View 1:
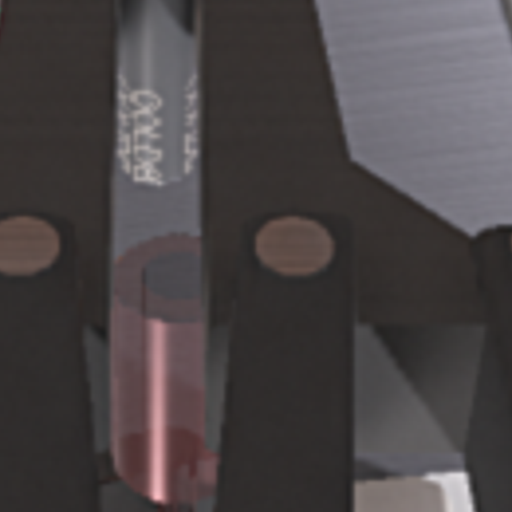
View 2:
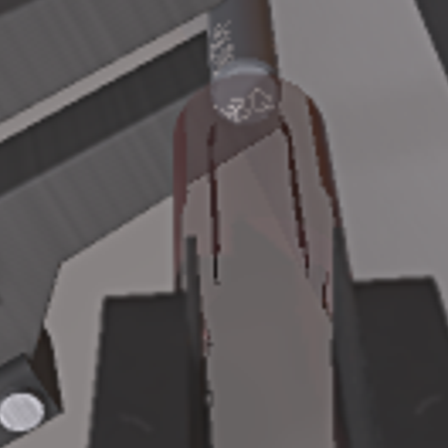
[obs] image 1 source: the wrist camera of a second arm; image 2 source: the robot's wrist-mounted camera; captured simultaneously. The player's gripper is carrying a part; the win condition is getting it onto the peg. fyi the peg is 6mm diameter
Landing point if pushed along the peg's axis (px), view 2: (243, 73)
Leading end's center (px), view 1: (179, 275)
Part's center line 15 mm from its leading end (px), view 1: (178, 405)
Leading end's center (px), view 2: (249, 142)
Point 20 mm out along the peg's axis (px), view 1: (157, 348)
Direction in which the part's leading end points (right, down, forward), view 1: [0.00, -0.86, -0.51]
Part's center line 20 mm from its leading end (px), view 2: (263, 286)
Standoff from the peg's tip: 12.2 mm

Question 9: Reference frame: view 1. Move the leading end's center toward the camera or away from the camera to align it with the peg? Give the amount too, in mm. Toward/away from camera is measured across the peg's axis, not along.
Toward, 0.6 mm
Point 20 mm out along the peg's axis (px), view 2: (258, 217)
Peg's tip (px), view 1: (157, 164)
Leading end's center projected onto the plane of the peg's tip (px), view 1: (180, 160)
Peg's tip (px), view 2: (246, 94)

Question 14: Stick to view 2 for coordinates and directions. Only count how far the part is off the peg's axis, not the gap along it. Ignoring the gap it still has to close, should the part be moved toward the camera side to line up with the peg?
No

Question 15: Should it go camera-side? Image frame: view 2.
No.
